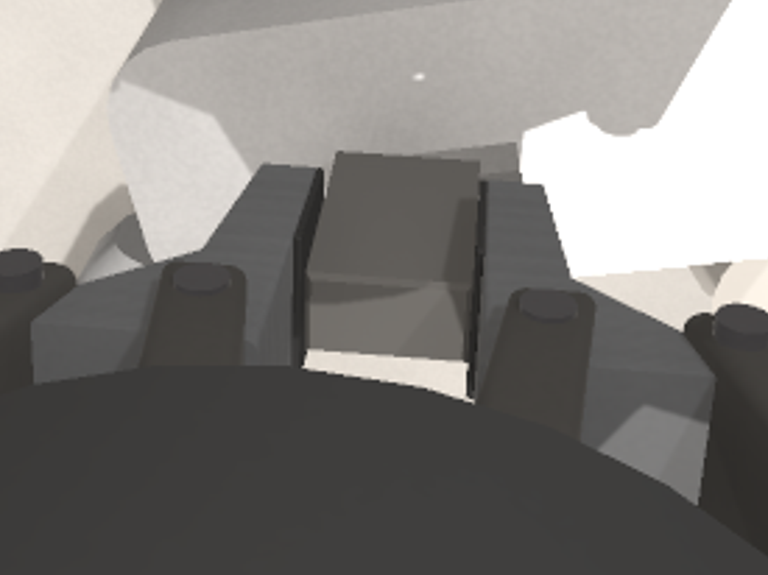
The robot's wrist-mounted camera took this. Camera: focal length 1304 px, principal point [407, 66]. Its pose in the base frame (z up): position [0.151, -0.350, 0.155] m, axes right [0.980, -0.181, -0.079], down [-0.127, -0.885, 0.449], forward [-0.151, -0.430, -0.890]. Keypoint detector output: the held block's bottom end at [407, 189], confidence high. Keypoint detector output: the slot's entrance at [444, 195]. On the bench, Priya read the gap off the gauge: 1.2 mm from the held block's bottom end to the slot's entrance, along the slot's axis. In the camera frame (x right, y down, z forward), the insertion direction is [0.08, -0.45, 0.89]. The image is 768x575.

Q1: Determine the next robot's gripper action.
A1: Twist the held block 13° anticlockwise, as seen from its tail end. Shift the held block 4.1 mm to the right and 0.9 mm away from the viewer. Then guide it straight in.

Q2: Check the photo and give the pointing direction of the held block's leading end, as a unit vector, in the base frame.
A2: [0.00, 0.00, -1.00]

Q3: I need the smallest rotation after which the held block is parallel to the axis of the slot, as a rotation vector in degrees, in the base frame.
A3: [0, 0, 0]

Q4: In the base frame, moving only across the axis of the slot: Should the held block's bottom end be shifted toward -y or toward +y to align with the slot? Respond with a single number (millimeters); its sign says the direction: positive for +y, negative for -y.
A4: -2.0

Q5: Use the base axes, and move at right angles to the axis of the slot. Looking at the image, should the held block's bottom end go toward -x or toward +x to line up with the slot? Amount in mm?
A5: 3.7 mm +x

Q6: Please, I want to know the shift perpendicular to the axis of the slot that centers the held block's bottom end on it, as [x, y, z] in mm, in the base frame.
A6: [3.7, -2.0, 0.0]

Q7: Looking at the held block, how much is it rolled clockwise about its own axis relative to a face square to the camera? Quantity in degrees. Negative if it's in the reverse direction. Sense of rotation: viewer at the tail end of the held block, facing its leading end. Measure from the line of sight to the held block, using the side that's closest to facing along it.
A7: -5

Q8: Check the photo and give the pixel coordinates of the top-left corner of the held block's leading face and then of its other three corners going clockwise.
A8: [341, 152], [475, 162], [470, 225], [340, 215]

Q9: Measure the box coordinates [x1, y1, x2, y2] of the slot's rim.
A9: [356, 141, 530, 246]

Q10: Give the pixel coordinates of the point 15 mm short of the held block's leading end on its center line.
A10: [395, 269]

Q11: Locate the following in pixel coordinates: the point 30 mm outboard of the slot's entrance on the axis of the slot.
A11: [426, 373]

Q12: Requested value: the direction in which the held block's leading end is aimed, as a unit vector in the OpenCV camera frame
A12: [0.08, -0.45, 0.89]

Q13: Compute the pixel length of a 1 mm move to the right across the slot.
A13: 9.0

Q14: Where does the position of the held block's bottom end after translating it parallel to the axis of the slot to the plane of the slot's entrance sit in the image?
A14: [407, 183]
